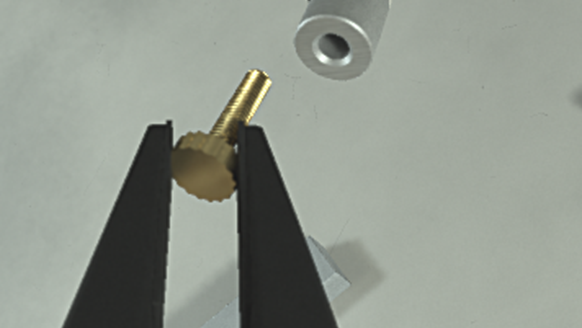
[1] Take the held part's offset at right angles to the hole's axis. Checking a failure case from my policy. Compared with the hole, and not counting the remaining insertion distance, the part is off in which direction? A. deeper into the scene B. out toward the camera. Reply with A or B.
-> A
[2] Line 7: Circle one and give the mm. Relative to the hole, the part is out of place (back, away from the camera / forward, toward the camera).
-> Back, away from the camera, 11.6 mm
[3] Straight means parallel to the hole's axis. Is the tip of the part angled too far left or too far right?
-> Too far right
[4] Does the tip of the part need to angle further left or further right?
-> Further left
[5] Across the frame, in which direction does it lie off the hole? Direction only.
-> left
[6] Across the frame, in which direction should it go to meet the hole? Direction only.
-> right
